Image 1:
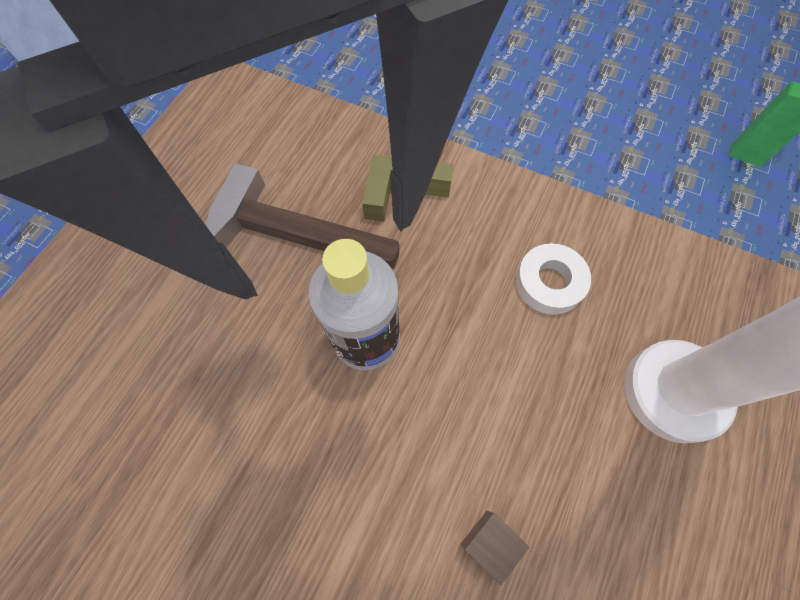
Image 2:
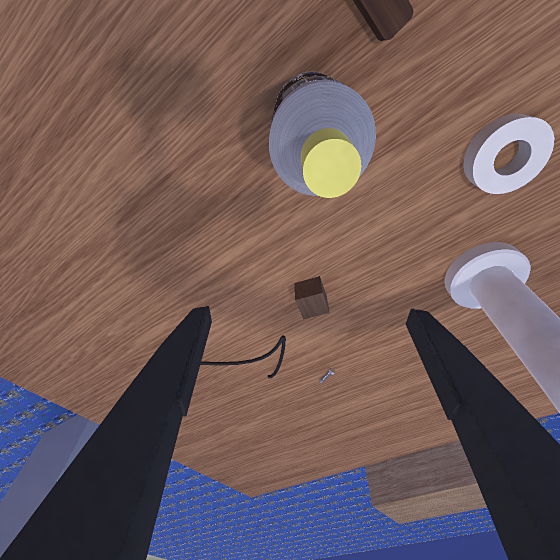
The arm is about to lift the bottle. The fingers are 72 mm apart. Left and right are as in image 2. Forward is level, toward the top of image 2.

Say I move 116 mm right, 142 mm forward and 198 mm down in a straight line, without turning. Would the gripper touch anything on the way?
No
